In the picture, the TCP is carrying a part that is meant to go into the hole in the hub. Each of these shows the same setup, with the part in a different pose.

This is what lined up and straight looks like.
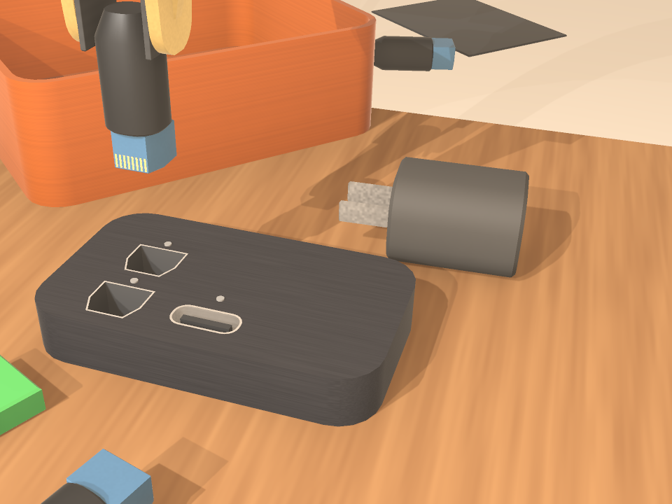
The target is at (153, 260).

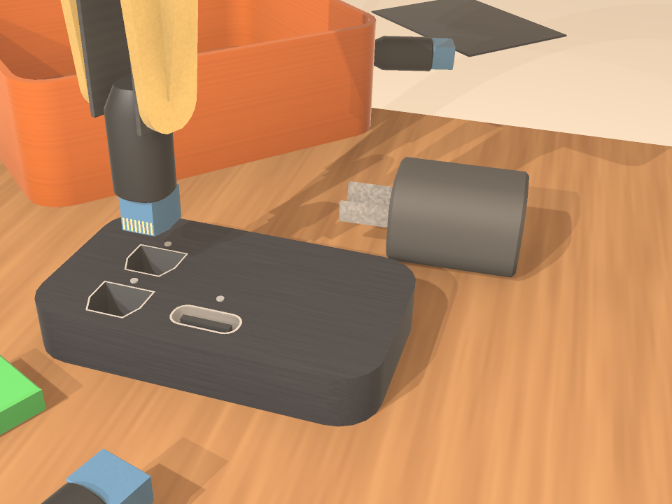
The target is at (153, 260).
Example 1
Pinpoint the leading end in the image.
(149, 223)
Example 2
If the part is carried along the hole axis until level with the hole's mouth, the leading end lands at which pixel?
(152, 260)

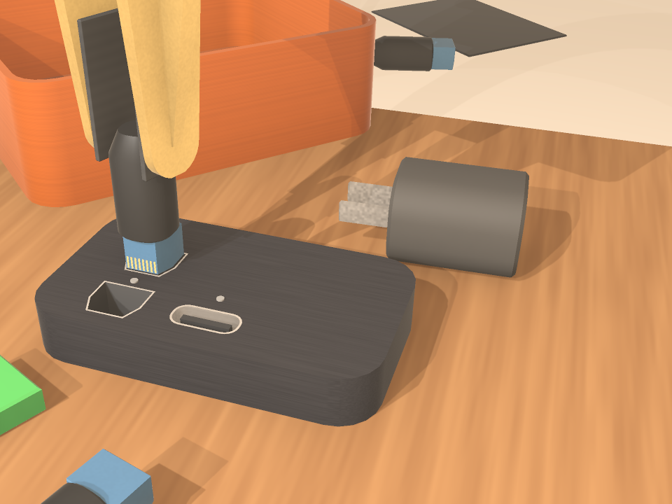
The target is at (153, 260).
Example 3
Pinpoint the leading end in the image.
(152, 260)
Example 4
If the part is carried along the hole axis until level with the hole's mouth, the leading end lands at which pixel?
(152, 261)

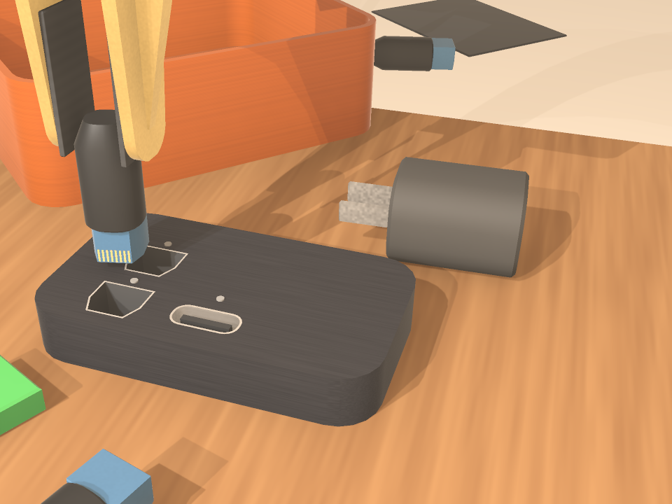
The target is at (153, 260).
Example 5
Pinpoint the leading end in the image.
(120, 251)
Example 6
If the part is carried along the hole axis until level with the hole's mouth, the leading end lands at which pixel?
(121, 260)

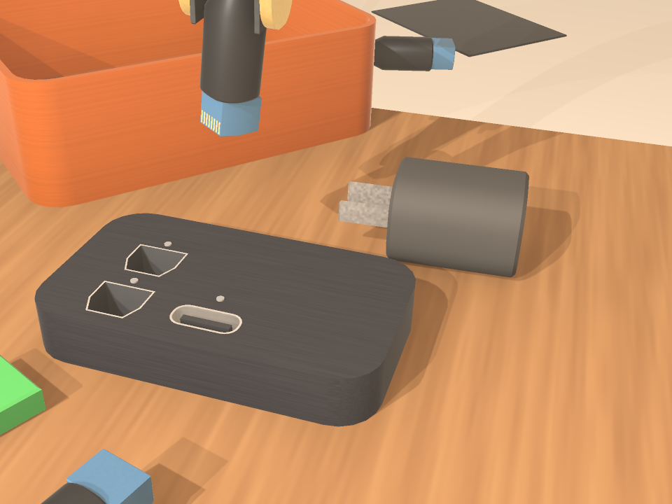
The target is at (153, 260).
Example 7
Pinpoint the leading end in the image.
(227, 125)
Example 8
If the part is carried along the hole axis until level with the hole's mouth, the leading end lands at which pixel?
(231, 221)

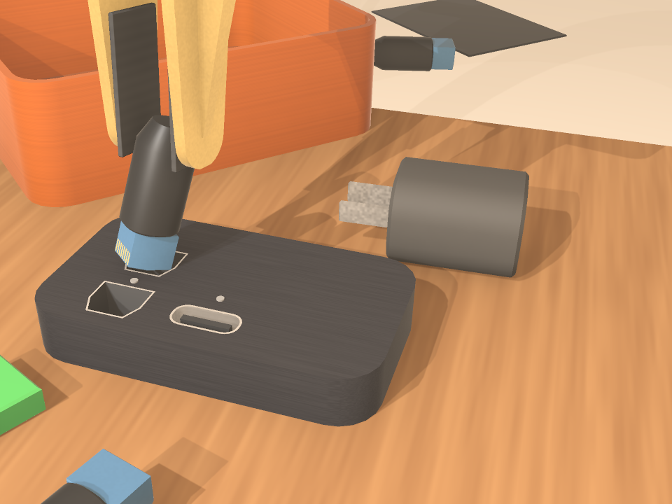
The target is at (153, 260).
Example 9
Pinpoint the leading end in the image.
(141, 259)
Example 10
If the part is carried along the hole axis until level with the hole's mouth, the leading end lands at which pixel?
(141, 264)
